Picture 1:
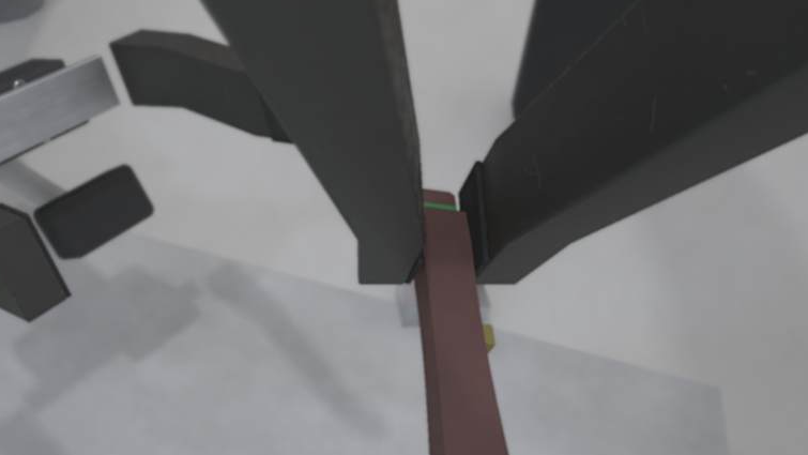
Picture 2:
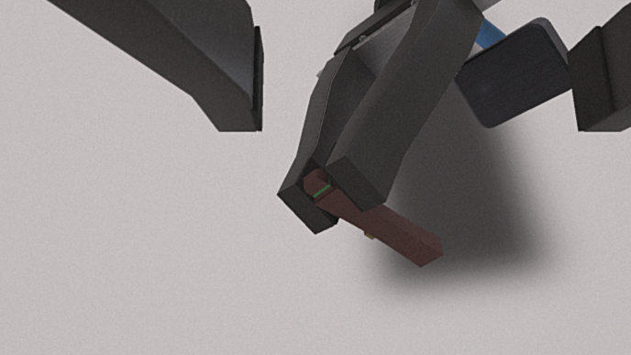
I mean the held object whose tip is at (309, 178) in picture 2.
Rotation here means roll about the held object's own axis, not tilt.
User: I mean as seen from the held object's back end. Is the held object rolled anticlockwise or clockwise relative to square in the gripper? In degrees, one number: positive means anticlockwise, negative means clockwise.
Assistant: -9
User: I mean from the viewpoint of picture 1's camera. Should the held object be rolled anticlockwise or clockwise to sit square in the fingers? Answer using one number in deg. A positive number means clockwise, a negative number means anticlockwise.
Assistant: -9
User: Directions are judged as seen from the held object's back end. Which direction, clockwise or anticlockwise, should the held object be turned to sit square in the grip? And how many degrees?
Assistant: Anticlockwise, 9°
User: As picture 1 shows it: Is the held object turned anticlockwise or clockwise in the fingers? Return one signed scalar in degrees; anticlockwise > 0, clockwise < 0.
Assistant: -9
